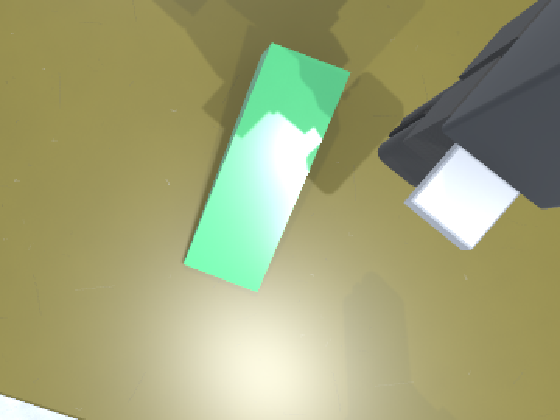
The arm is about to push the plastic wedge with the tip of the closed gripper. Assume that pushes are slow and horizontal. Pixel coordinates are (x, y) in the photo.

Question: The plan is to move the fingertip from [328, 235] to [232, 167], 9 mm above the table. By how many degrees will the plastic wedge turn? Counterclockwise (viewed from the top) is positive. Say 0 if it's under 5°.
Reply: -48
